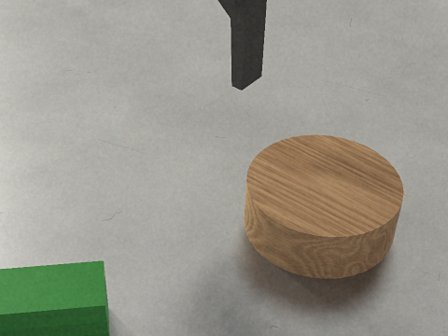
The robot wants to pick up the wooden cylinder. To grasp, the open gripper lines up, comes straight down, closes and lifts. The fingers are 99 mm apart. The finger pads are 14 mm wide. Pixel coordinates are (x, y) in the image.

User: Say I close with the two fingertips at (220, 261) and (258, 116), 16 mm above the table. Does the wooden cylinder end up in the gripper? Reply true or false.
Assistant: false
